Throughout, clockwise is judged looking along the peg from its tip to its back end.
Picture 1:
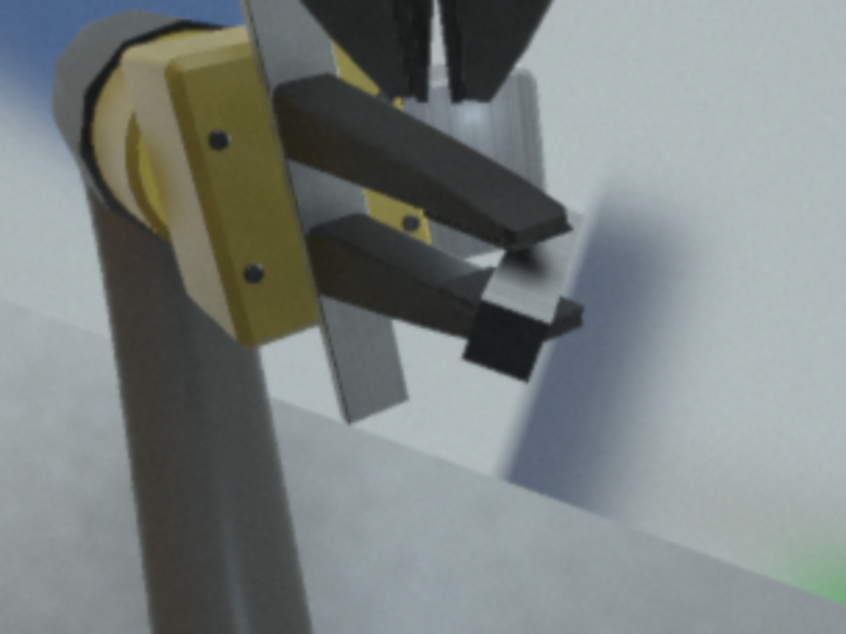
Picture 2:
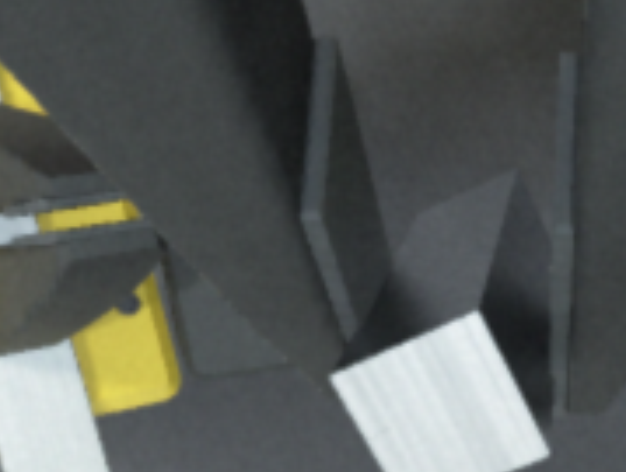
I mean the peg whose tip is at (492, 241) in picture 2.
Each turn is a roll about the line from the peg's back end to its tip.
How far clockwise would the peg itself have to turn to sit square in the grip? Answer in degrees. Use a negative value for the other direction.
-26.9
